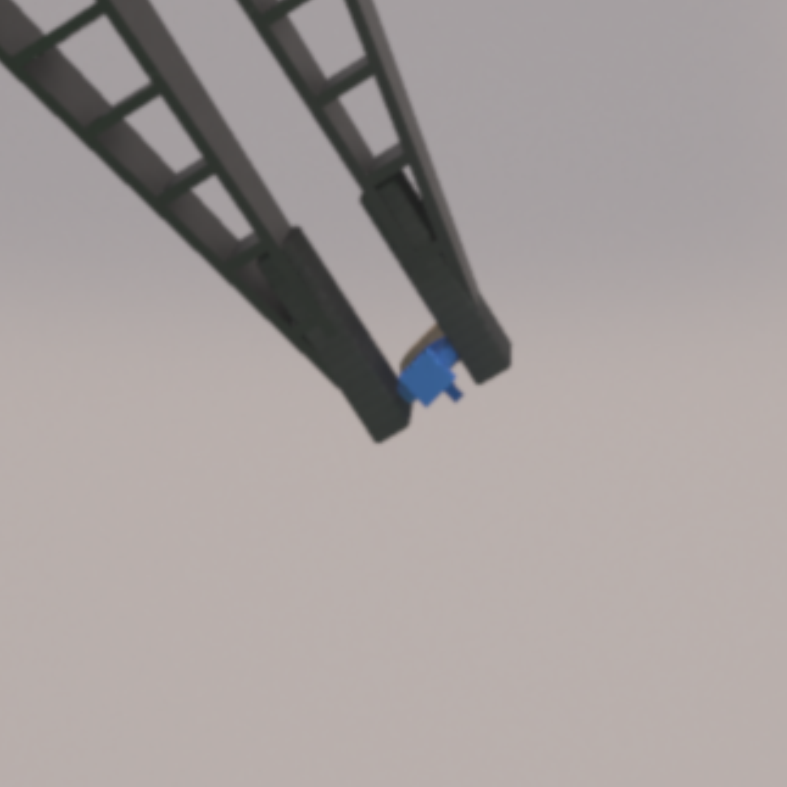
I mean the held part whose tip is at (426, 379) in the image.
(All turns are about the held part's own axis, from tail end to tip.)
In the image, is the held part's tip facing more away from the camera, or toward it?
toward

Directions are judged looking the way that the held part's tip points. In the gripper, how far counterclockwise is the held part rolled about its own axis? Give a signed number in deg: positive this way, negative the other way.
-13

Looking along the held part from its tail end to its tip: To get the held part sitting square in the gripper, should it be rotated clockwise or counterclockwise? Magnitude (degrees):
13° counterclockwise
